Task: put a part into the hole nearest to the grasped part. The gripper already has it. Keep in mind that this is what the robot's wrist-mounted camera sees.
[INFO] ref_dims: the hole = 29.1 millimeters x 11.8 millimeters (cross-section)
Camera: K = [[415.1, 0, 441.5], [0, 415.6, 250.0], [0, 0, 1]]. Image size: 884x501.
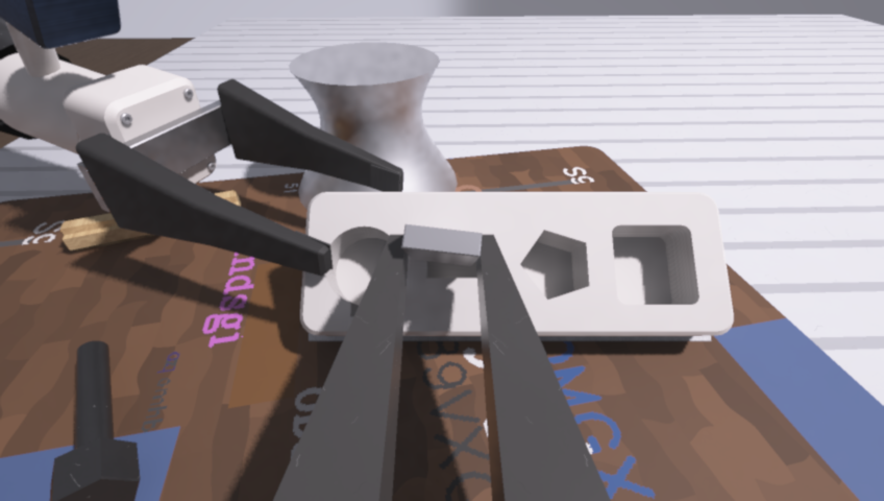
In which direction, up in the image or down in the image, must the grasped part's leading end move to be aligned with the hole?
Down
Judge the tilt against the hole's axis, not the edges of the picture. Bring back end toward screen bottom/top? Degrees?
Toward screen top, 6°
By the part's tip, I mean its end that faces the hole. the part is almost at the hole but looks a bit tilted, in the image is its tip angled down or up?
its tip is angled up.
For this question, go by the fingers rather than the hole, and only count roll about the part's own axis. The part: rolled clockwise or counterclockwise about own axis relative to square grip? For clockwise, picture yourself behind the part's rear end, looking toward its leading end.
Clockwise
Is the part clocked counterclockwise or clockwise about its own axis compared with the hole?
Clockwise
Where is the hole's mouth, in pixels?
(460, 264)
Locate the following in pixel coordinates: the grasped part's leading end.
(442, 253)
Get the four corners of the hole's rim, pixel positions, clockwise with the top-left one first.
(426, 250), (494, 250), (494, 277), (425, 277)
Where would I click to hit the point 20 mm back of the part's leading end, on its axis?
(442, 248)
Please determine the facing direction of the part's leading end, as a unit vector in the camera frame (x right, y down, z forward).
[0.00, 0.11, 0.99]
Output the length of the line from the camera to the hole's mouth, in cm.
17.6 cm
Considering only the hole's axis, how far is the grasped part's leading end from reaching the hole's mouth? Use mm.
Unclear when looking along the axis: about 0 to 6 mm. A look from the side would settle it.
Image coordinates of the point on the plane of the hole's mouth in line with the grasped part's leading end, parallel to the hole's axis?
(442, 254)
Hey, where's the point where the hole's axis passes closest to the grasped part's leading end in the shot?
(460, 263)
